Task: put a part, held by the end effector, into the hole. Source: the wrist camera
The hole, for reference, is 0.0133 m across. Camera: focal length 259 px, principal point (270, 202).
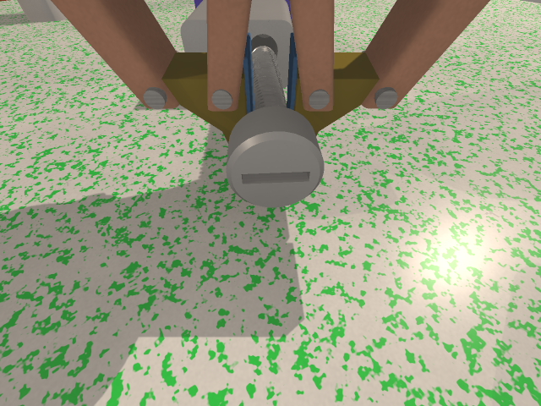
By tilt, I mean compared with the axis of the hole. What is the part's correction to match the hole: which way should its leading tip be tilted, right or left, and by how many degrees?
Right, 3 degrees
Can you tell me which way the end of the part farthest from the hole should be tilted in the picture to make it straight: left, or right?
Left
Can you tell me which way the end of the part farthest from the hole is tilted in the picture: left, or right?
Right
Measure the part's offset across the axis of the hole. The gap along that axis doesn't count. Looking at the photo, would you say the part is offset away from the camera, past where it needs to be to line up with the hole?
Yes
